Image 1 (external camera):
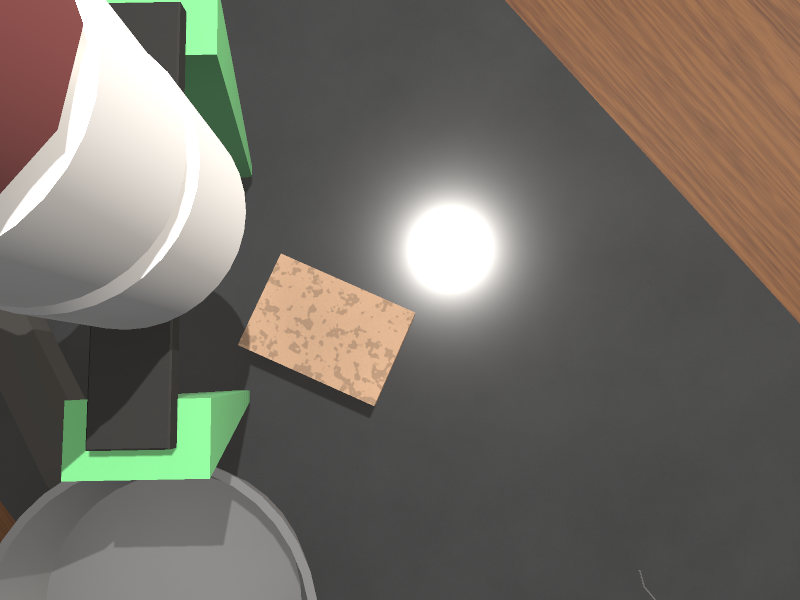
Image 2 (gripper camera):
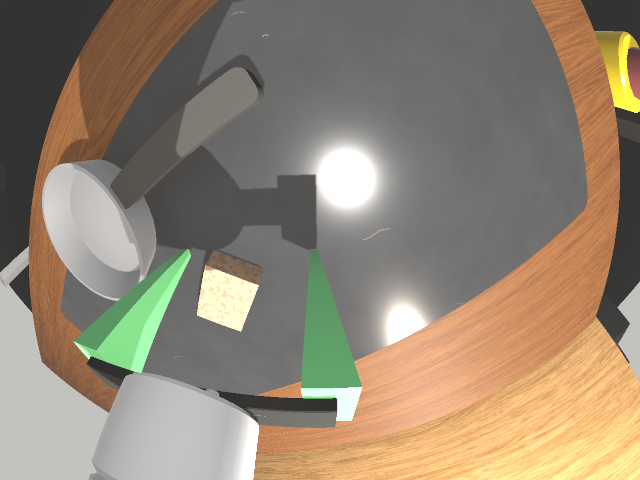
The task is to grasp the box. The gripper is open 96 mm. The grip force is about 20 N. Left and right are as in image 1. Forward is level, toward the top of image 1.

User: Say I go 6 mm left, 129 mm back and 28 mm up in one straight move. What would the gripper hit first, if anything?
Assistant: The pan
